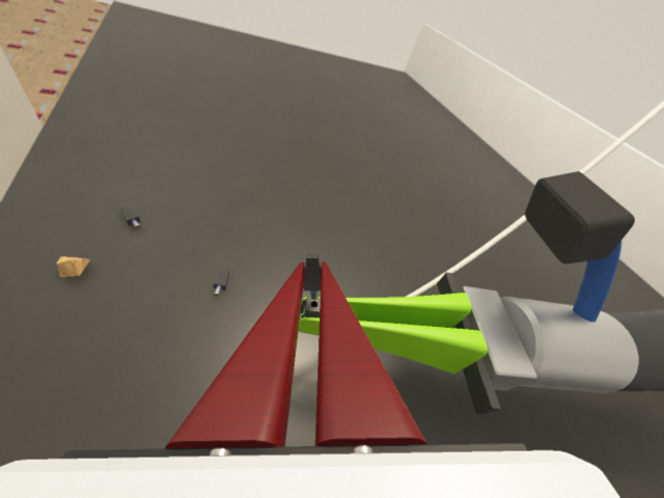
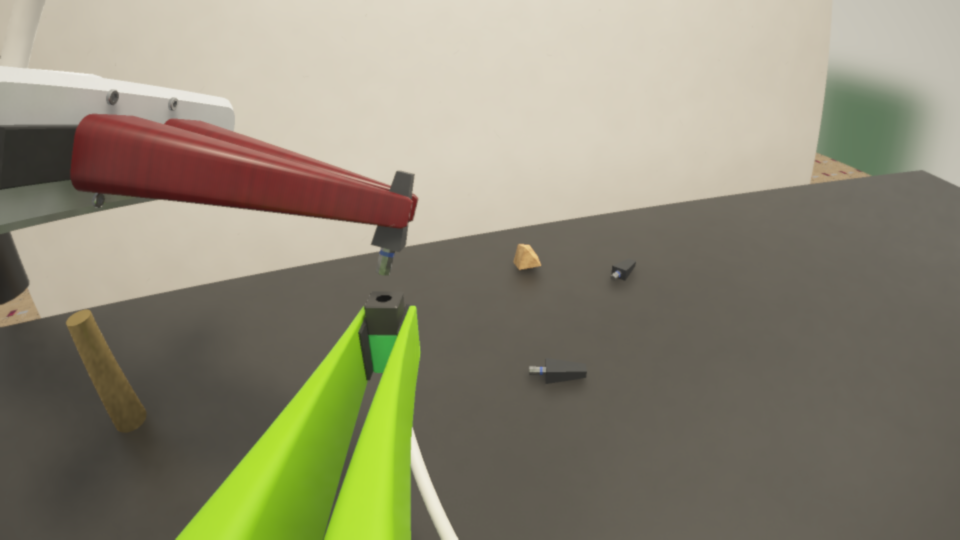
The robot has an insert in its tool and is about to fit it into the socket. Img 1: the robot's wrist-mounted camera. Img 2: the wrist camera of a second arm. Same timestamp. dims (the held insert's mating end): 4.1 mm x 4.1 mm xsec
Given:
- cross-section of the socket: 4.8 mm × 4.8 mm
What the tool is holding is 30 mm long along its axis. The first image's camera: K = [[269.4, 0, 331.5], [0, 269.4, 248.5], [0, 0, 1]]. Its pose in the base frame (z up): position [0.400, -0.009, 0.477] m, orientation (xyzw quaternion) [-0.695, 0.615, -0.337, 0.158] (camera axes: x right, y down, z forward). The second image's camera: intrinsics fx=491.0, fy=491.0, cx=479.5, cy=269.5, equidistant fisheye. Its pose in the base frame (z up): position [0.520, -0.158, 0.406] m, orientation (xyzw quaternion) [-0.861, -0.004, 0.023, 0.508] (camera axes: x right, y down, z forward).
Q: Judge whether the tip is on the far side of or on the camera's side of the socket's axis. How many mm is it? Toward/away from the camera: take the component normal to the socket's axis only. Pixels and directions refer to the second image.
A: 1 mm to the far side

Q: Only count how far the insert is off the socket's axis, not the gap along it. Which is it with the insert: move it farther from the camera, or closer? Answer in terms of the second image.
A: Move it closer to the camera, 1 mm.

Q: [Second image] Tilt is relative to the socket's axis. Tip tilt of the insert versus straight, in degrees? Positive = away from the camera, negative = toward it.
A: -7°

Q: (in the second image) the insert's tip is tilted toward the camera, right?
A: yes
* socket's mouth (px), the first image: (314, 304)
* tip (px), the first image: (314, 297)
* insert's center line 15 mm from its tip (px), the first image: (313, 277)
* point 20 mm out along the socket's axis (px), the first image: (319, 286)
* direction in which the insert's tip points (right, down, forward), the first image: [0.00, 0.84, 0.54]
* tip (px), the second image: (382, 273)
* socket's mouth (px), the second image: (383, 298)
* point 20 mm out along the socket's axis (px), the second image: (377, 234)
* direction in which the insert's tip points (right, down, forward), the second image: [-0.25, 0.94, 0.22]
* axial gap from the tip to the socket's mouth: 8 mm
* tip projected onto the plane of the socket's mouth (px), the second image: (385, 296)
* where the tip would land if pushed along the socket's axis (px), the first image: (312, 303)

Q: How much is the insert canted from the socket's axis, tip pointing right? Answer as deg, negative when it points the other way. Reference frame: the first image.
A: 14

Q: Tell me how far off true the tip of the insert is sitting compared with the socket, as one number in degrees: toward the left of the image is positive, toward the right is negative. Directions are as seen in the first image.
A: -14°
